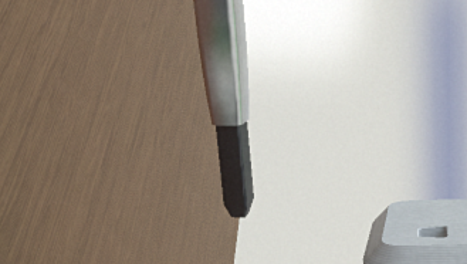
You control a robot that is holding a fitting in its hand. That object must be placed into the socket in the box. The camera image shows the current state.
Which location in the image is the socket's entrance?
(432, 231)
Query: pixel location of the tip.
(239, 215)
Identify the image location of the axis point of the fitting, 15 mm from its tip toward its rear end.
(228, 94)
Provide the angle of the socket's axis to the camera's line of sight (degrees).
74
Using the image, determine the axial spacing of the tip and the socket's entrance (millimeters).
2
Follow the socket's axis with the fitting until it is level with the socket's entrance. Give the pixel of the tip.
(241, 232)
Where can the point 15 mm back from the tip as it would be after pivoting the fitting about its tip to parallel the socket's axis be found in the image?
(225, 94)
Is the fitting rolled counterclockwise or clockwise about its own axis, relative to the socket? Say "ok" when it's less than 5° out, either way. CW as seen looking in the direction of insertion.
ok
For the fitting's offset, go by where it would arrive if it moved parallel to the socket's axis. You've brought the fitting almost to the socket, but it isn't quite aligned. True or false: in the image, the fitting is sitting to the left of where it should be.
True
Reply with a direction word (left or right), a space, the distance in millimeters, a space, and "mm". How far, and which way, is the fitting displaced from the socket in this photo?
left 24 mm
